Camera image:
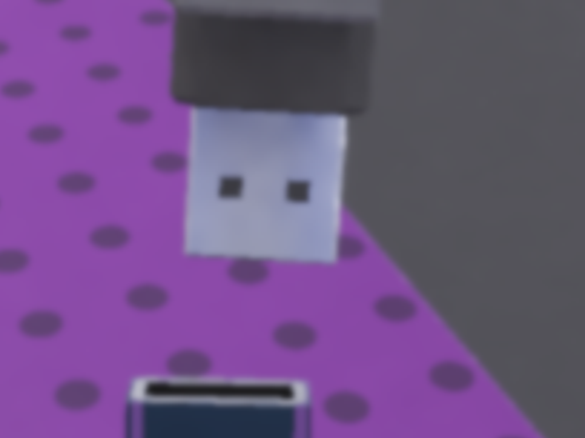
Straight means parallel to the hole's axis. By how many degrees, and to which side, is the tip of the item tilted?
2.2° to the left

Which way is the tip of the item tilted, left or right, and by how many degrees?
Left, 2.2 degrees

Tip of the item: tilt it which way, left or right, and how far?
2.2° to the right

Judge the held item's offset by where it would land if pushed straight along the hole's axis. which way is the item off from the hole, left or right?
right

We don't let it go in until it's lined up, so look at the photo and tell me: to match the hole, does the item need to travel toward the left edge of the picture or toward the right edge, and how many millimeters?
Toward the left edge, 3.1 mm

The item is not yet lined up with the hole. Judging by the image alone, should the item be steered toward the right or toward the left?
Toward the left
